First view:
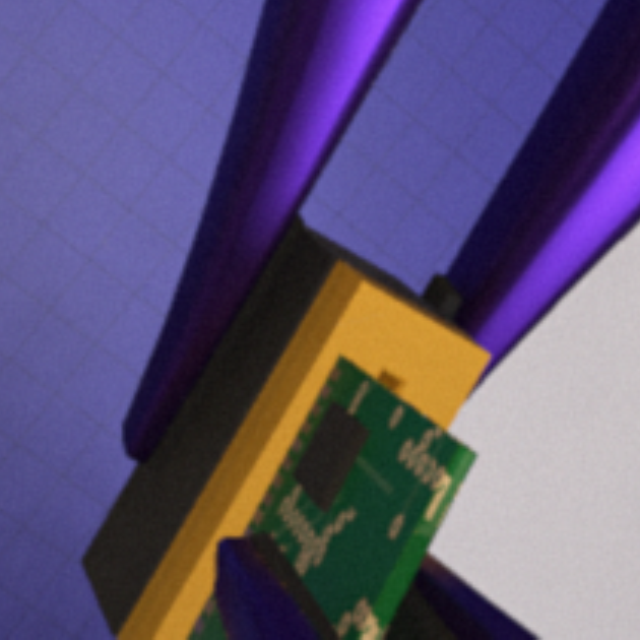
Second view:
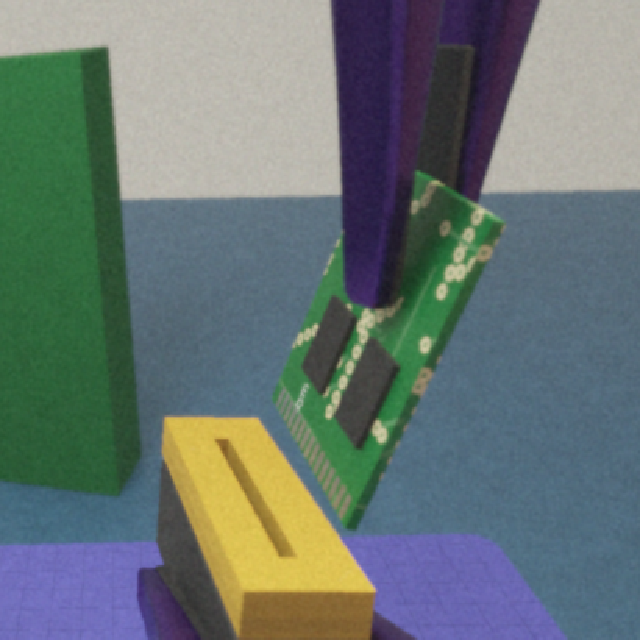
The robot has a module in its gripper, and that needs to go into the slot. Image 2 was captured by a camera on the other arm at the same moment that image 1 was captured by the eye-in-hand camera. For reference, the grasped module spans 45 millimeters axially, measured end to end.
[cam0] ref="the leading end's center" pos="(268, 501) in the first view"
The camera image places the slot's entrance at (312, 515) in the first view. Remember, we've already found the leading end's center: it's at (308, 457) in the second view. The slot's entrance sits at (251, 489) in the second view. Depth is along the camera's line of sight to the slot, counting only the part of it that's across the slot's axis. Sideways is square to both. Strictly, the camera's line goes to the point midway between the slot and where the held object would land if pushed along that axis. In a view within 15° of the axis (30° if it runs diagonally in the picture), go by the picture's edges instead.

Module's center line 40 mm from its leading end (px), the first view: (351, 624)
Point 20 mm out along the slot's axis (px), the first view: (385, 614)
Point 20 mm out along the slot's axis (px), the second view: (263, 366)
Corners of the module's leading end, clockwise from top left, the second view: (270, 399), (279, 401), (355, 532), (344, 529)
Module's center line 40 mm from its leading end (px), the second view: (417, 216)
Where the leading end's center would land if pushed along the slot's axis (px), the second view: (304, 490)
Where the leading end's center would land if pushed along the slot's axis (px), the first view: (251, 477)
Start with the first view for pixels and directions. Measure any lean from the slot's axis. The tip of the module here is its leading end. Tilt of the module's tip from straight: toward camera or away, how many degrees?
Away, 15°
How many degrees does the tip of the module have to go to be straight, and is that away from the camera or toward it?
15°, toward the camera
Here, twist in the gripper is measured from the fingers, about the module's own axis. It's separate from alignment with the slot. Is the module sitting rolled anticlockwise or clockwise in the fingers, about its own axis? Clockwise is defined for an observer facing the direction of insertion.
Clockwise
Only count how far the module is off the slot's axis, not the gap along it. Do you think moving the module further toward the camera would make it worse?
Yes
